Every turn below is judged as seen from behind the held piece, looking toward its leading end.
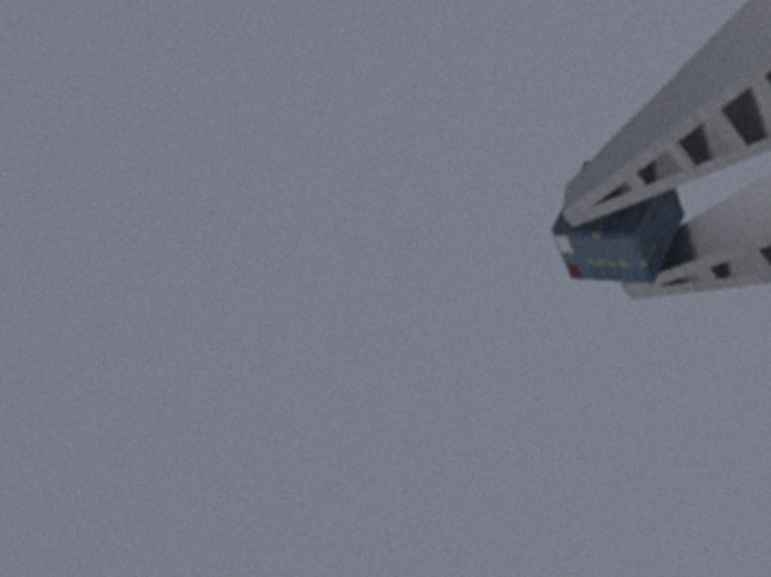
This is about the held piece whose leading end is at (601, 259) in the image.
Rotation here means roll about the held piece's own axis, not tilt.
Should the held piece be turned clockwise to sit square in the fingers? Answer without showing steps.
Yes
